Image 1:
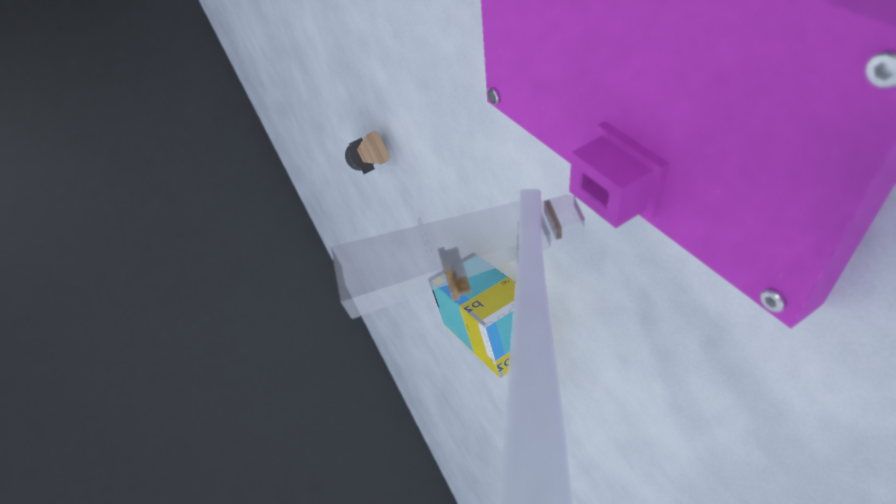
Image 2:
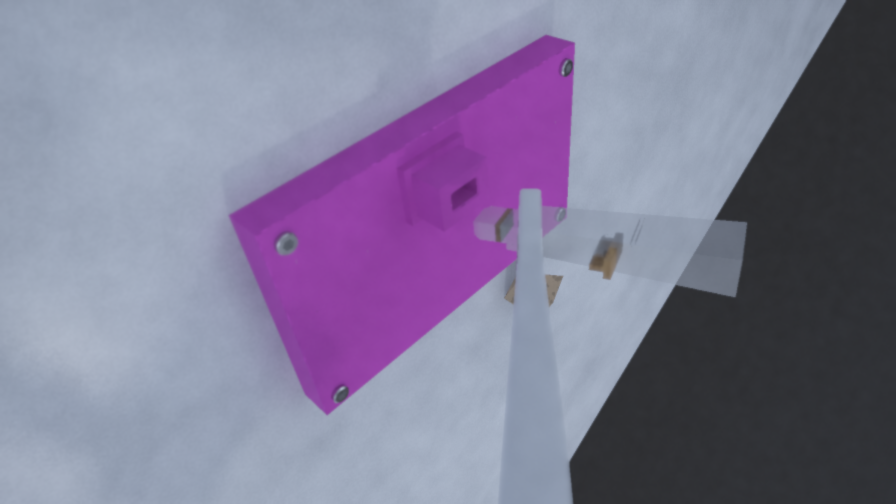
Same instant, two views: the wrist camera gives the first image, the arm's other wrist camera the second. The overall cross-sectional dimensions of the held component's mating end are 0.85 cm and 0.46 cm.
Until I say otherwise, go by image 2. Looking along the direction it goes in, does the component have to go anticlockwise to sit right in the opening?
Yes
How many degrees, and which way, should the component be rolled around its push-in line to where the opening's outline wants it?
8° counterclockwise.
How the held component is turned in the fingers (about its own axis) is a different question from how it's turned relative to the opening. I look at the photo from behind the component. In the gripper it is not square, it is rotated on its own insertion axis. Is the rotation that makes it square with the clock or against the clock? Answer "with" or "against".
against
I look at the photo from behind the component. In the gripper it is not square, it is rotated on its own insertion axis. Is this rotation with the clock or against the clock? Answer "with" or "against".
with
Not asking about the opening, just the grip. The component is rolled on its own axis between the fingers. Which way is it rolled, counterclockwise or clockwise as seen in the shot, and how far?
Clockwise, 11°
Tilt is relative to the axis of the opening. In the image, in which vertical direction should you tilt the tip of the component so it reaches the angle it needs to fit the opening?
Up
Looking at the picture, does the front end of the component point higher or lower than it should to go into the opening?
lower
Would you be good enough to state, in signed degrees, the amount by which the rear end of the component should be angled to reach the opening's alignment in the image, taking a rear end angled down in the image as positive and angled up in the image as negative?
+18°
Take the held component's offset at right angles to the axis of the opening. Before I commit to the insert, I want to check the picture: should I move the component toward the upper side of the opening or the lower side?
Move it toward the upper side in the picture.
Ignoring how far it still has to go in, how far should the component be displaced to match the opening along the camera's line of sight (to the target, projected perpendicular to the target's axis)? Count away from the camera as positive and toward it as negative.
+1.8 mm
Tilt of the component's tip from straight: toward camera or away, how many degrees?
Toward, 11°
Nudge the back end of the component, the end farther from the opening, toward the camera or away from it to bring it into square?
Toward the camera
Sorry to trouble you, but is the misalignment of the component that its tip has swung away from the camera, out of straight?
No
